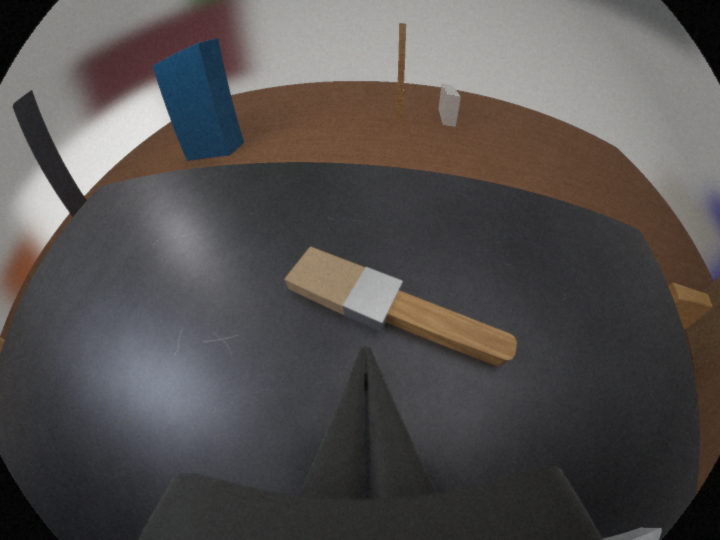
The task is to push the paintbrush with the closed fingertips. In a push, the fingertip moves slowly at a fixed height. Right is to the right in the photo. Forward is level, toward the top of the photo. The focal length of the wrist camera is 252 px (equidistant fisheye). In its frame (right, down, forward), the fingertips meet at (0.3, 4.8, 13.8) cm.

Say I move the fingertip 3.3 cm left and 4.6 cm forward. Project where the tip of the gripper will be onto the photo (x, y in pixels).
(315, 287)

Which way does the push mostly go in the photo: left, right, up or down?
up

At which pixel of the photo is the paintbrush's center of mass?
(389, 304)

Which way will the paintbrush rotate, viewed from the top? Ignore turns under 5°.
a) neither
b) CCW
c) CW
c
